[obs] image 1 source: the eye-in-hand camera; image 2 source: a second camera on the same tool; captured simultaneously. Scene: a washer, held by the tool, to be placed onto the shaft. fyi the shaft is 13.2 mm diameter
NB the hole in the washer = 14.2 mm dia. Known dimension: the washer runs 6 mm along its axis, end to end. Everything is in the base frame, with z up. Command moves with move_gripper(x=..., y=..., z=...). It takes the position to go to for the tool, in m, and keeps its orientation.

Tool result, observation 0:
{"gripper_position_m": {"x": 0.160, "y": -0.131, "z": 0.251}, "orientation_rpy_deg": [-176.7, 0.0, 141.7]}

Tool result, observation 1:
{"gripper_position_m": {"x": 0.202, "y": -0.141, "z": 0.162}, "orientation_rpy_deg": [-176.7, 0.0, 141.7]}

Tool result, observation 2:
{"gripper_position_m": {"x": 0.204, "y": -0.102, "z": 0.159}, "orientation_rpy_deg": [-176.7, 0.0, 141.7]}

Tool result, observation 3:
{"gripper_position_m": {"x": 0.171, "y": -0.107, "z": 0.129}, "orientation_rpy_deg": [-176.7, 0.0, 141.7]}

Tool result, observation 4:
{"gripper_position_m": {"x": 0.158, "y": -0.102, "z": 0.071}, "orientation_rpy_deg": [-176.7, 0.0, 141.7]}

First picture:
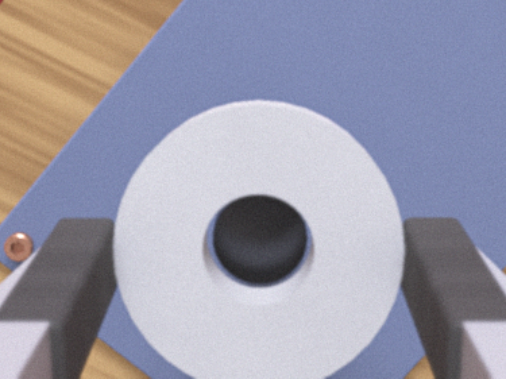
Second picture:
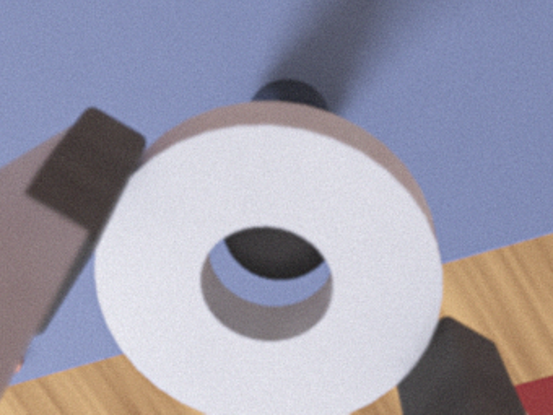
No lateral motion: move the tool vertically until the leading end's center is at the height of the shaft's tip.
move_gripper(x=0.158, y=-0.102, z=0.068)

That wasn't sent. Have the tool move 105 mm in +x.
move_gripper(x=0.263, y=-0.102, z=0.071)

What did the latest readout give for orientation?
[-176.7, 0.0, 141.7]
